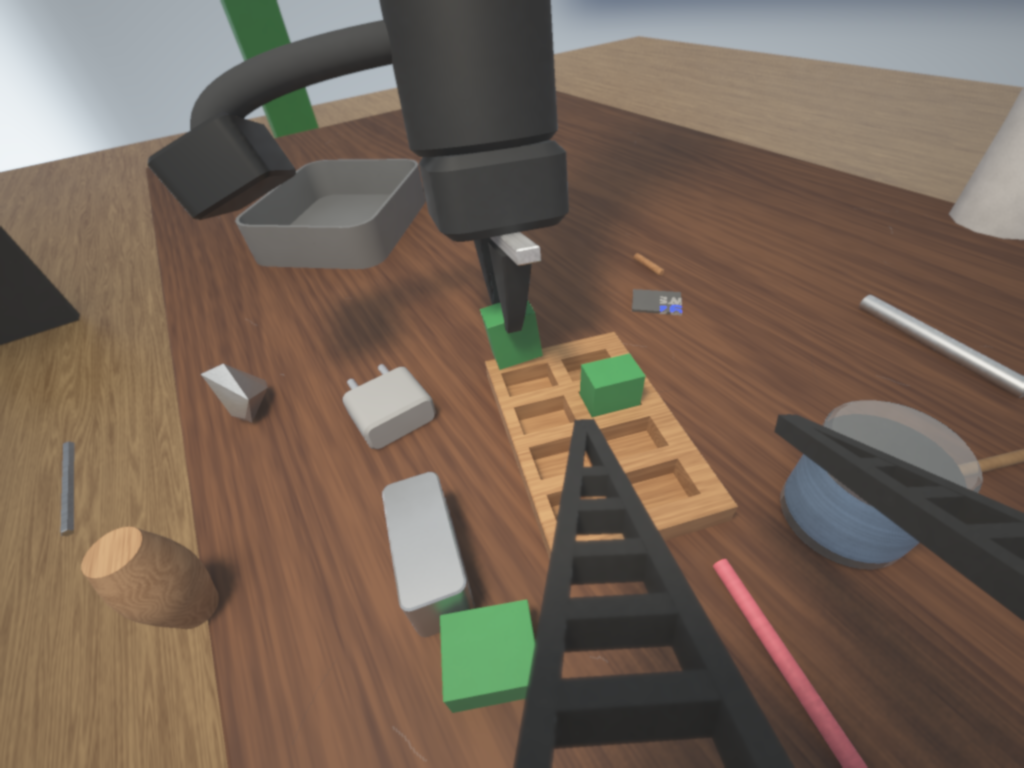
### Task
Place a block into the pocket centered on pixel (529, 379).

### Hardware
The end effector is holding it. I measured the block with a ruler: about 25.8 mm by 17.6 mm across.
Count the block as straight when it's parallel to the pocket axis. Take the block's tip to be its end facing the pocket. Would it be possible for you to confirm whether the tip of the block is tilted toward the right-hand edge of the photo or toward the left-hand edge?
It is tilted toward the right-hand edge.
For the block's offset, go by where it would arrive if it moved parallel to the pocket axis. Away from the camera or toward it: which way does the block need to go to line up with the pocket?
toward
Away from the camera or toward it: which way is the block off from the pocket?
away
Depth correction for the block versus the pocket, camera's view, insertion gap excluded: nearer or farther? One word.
nearer
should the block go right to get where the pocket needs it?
yes
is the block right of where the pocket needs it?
no
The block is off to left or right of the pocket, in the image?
Left
